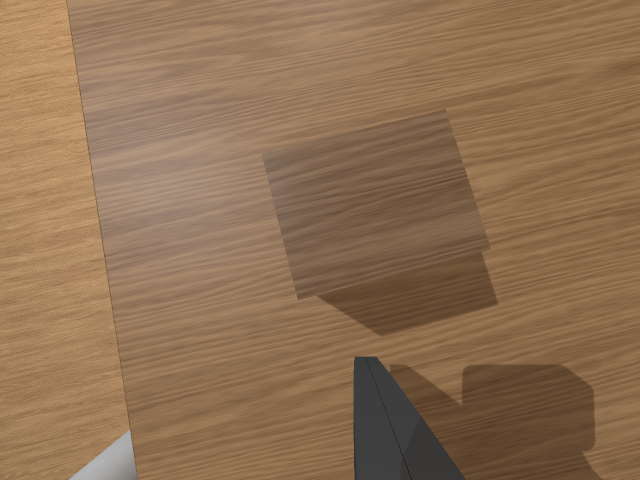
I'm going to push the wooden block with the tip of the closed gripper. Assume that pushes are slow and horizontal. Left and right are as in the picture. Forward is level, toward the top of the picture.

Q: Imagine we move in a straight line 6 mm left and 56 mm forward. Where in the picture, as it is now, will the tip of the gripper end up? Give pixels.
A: (350, 240)

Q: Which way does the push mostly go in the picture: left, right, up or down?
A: up

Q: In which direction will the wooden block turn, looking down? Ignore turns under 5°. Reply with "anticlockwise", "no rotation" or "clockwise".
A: clockwise
